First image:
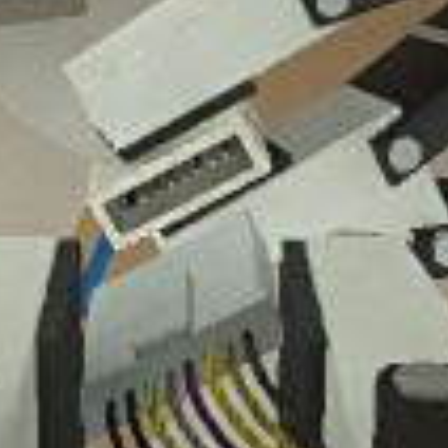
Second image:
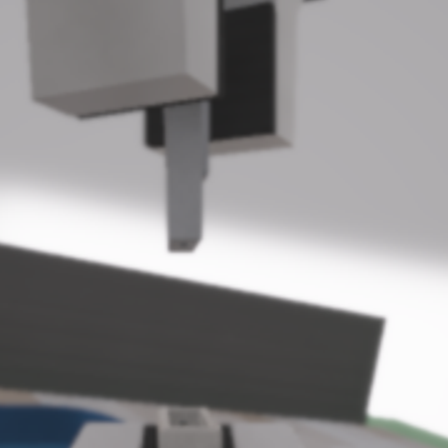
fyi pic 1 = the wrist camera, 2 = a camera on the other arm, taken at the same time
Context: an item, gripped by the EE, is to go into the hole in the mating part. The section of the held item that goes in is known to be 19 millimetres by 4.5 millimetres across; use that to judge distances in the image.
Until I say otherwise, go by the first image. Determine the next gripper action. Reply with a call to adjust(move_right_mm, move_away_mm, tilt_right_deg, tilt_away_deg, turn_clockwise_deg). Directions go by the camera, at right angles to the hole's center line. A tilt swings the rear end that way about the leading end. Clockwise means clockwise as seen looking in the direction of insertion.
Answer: adjust(-0.1, -0.1, 0, 0, 0)

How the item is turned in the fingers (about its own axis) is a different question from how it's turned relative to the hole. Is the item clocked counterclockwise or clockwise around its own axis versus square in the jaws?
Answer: counterclockwise
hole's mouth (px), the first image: [178, 185]
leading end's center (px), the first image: [179, 266]
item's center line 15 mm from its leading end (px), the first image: [179, 329]
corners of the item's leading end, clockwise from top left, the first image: [92, 289], [247, 209], [267, 243], [113, 322]
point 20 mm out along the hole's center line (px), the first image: [178, 247]
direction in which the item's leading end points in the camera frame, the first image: [-0.01, -0.27, 0.96]
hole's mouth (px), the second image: [186, 417]
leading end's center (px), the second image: [183, 248]
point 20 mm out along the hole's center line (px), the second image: [184, 281]
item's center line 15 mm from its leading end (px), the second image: [182, 146]
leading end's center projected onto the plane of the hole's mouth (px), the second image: [185, 417]
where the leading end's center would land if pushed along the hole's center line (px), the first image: [179, 186]
